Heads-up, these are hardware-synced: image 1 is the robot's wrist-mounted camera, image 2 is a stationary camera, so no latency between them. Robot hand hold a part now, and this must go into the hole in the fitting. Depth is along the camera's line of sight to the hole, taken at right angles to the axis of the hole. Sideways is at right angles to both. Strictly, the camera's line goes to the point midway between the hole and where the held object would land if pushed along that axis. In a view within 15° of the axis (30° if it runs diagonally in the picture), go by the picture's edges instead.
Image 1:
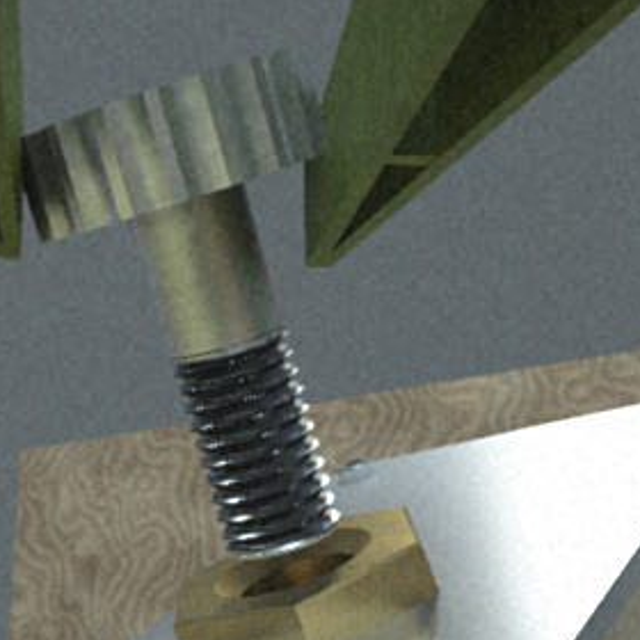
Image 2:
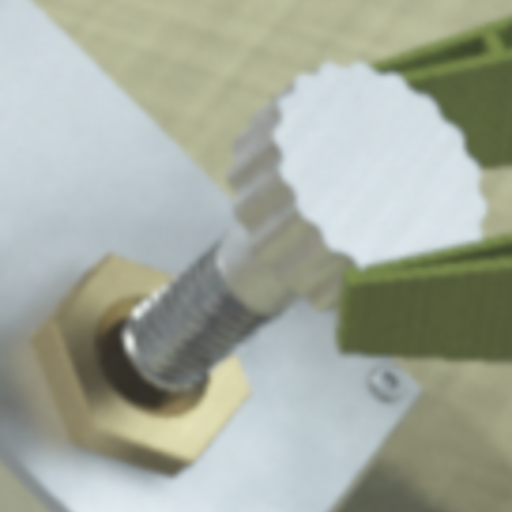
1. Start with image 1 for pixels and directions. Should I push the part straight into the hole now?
No. Swing the part's tail end 4° left, pivoting on its leading end. Then push it straight in.
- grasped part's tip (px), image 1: [283, 539]
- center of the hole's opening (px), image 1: [291, 561]
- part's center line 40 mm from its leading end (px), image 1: [170, 150]
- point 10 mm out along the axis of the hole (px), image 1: [257, 471]
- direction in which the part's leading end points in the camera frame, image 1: [0.30, 0.94, 0.18]
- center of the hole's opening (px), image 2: [153, 356]
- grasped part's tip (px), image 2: [164, 348]
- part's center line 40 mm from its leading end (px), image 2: [354, 193]
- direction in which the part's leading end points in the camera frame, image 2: [-0.41, 0.40, 0.82]
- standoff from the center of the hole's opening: 2.5 mm
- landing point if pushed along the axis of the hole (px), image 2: [153, 356]
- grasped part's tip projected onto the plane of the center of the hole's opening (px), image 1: [291, 561]
